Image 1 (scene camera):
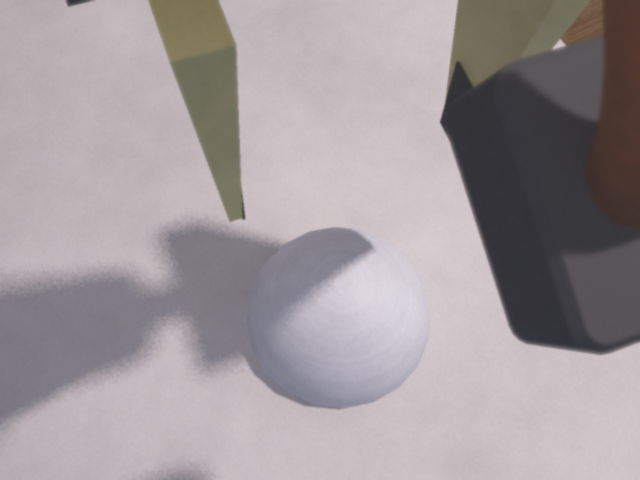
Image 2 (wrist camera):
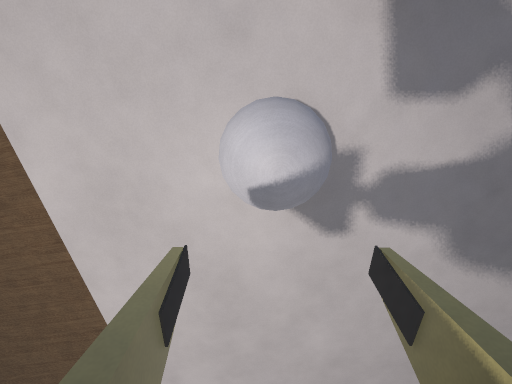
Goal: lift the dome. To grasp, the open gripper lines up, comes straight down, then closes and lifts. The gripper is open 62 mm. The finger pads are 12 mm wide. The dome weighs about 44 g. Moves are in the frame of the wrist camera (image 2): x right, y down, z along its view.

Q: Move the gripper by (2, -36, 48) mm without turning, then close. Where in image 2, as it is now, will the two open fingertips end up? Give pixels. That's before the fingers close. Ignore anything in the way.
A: (216, 165) and (335, 166)

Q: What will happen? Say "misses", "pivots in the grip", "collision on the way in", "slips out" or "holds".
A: slips out
